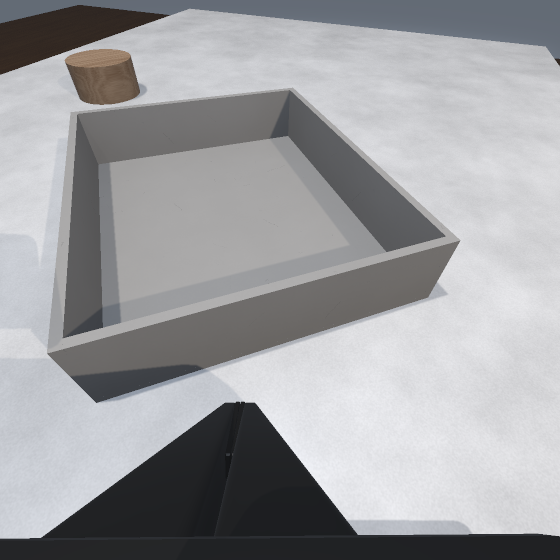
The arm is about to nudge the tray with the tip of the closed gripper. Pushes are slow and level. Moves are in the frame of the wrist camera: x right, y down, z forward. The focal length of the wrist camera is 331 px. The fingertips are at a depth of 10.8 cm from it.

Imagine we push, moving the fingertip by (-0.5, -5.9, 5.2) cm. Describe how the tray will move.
It slides along with almost no turn.

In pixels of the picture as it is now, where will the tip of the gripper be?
(242, 247)
